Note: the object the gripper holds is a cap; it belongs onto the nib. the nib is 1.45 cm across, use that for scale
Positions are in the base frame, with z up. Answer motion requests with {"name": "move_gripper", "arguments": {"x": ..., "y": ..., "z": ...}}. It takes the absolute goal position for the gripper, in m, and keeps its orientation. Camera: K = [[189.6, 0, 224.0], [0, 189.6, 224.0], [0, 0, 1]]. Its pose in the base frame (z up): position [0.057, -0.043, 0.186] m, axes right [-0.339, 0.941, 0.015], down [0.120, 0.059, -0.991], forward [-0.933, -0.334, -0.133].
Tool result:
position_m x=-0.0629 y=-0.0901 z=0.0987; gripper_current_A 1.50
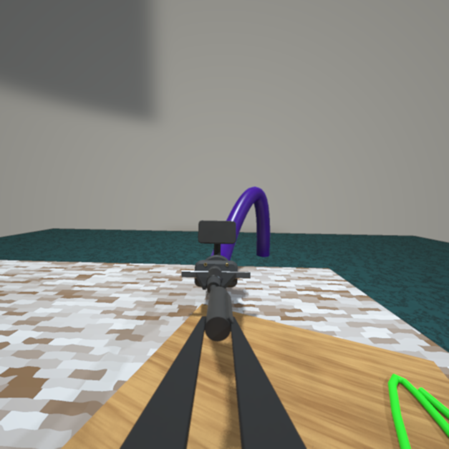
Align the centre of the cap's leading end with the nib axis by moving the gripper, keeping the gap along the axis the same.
{"name": "move_gripper", "arguments": {"x": -0.0611, "y": -0.0951, "z": 0.1011}}

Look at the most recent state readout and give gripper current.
1.50 A
